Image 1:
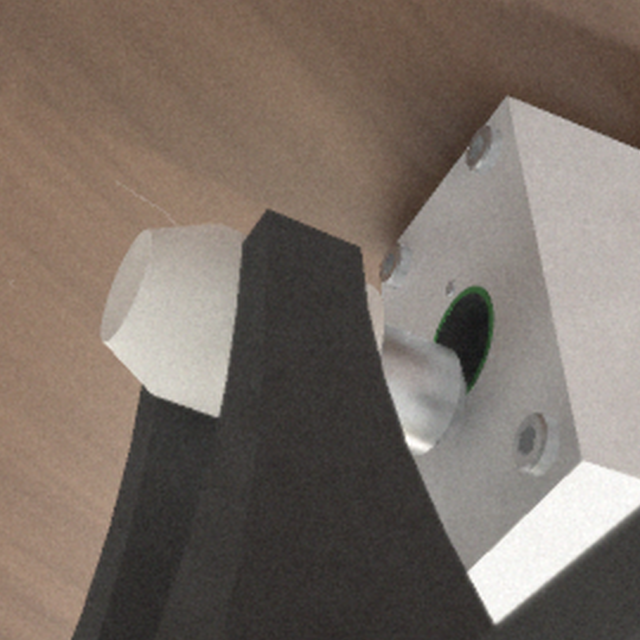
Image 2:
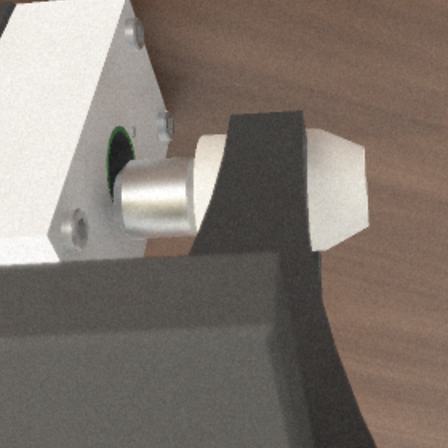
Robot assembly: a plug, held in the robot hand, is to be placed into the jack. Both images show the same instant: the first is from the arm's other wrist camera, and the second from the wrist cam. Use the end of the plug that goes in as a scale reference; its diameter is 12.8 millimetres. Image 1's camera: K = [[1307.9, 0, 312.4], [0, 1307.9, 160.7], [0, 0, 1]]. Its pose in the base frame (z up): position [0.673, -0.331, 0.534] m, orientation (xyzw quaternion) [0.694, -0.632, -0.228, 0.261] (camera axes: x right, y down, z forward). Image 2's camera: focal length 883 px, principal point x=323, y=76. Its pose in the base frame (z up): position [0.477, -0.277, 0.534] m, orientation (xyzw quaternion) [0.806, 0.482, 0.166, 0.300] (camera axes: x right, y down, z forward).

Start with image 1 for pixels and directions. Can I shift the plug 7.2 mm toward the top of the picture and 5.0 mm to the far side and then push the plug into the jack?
No. Swing the plug's back end 3 deg toward the bottom of the picture, pivoting on its tip. Then make that move, and guide it straight in.
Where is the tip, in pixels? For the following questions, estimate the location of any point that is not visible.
x=444, y=406
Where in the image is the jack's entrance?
x=459, y=346
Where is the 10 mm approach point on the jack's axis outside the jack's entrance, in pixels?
x=386, y=321
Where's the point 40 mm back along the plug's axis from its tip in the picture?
x=125, y=285
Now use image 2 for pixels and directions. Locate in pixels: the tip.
x=121, y=200
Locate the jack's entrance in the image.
x=122, y=169
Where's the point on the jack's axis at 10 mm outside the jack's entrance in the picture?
x=178, y=165
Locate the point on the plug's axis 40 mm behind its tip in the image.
x=366, y=186
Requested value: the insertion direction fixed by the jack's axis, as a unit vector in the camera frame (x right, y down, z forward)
[-0.99, 0.09, 0.10]
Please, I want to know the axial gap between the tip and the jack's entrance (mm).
2.1 mm
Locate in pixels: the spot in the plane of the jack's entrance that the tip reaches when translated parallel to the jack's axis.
x=108, y=201
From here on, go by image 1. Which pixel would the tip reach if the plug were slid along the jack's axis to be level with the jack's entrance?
x=459, y=411
